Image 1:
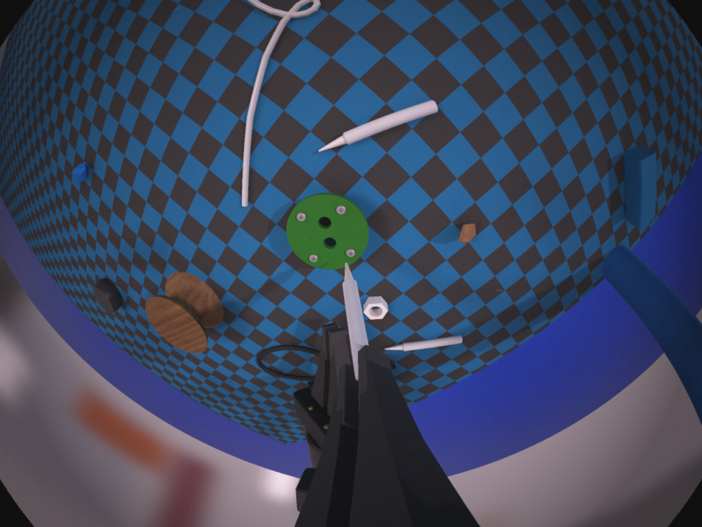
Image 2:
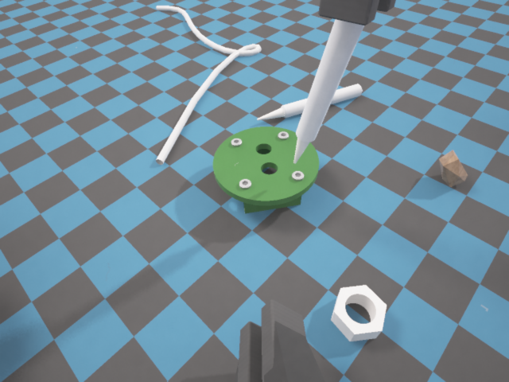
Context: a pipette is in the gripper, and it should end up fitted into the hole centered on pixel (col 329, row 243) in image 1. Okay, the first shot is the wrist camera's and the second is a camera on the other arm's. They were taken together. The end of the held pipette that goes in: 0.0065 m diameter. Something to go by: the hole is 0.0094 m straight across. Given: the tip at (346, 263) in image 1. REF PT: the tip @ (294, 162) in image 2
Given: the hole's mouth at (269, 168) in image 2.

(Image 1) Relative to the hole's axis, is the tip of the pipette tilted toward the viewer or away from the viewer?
toward

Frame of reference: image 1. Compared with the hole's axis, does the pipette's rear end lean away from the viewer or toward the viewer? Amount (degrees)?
away, 6°

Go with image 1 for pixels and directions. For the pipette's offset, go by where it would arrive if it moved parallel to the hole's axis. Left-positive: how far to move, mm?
14.2 mm

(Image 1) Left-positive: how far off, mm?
-14.2 mm

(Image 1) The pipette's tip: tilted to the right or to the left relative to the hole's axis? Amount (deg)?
left, 11°

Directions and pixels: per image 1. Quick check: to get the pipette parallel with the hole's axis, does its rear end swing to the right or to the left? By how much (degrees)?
left, 11°

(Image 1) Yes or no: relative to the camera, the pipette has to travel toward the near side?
Yes

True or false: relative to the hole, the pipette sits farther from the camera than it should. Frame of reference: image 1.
True

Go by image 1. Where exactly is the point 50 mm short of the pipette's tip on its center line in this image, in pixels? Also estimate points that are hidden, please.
(355, 321)

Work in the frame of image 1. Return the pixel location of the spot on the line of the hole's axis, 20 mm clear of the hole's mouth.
(325, 257)

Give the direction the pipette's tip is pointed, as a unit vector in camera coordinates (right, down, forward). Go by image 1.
[-0.12, -0.64, 0.76]

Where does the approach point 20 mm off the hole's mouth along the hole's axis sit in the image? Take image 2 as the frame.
(269, 140)

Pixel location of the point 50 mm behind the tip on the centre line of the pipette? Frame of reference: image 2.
(327, 80)

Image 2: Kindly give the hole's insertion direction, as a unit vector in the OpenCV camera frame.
[0.04, 0.65, 0.76]

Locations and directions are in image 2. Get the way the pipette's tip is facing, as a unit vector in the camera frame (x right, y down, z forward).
[-0.13, 0.53, 0.84]

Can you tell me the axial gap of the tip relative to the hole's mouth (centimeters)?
1.25 cm

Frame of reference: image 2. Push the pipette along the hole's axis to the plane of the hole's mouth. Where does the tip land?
(293, 179)

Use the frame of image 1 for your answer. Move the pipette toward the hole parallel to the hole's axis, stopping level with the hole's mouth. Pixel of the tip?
(347, 254)

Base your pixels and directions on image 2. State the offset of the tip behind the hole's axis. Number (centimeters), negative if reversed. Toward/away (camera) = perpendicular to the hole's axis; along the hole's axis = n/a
-0.79

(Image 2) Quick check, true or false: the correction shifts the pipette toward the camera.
False
